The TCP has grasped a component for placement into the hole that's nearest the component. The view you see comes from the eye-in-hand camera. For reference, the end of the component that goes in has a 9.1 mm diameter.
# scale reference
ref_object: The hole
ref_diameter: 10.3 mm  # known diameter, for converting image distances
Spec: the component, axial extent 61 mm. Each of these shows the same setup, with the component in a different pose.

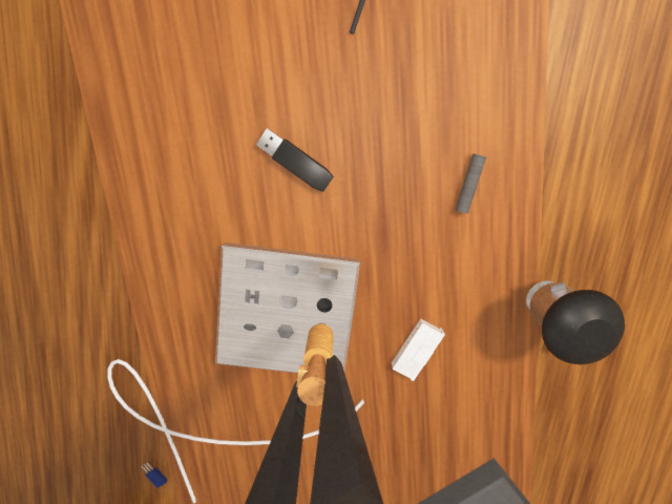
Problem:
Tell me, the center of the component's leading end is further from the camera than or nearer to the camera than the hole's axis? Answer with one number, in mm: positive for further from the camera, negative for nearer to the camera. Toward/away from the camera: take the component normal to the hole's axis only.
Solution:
0

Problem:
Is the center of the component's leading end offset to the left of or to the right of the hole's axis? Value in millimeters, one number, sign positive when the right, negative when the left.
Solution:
0

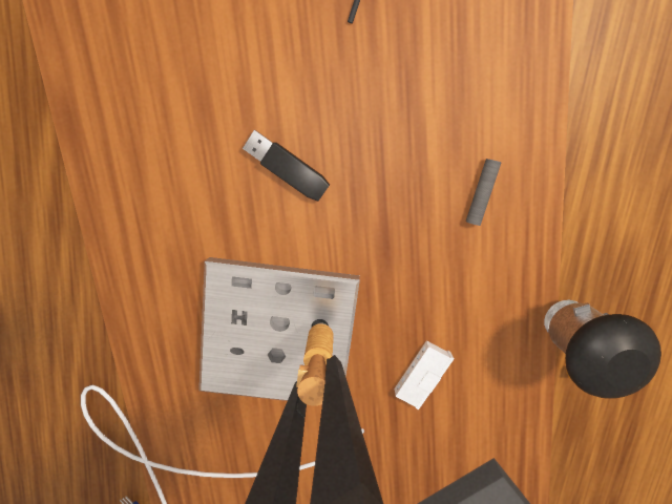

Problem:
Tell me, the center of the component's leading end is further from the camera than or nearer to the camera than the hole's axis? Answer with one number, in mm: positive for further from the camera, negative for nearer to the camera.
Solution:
-2

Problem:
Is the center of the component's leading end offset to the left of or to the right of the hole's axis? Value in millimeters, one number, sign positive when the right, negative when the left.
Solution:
1
